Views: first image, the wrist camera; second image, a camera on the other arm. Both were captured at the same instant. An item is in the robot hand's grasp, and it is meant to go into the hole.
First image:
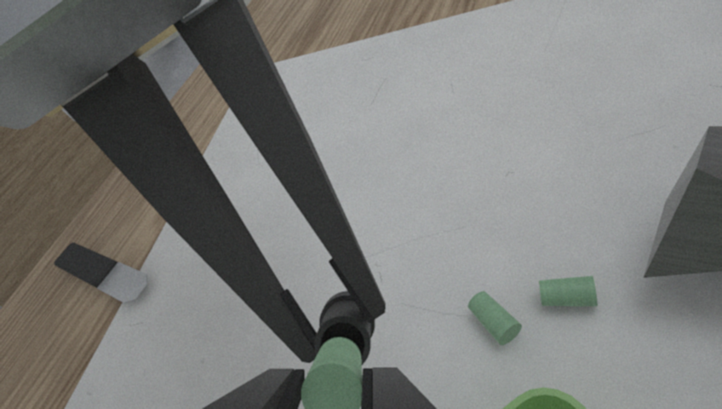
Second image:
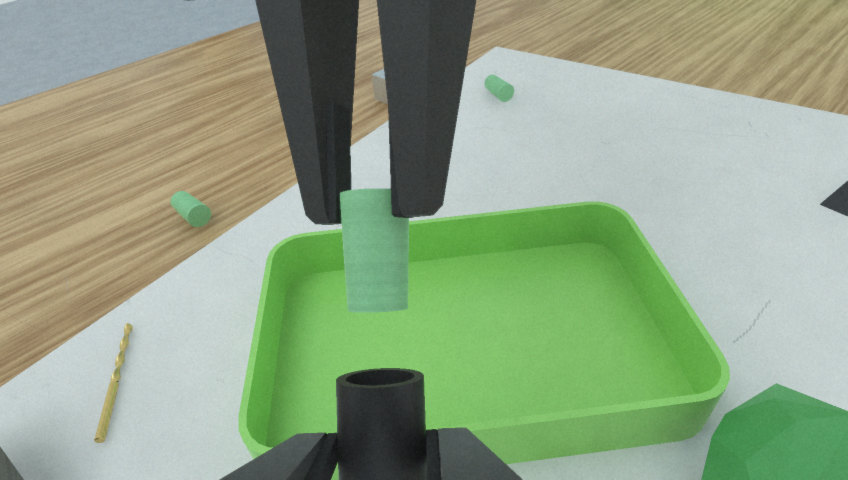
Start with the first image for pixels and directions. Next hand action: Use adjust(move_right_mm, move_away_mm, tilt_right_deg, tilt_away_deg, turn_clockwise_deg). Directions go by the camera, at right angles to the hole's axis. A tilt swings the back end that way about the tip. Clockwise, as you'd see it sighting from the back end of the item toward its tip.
adjust(0.0, 0.0, 0, 0, 0)
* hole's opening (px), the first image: (342, 344)
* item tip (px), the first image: (339, 359)
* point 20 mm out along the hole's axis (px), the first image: (337, 369)
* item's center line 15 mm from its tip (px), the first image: (334, 381)
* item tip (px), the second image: (378, 309)
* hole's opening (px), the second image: (380, 377)
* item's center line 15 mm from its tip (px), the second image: (375, 230)
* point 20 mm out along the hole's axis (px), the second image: (376, 270)
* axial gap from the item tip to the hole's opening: 13 mm
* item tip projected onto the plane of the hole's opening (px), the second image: (380, 377)
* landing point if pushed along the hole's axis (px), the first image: (342, 344)
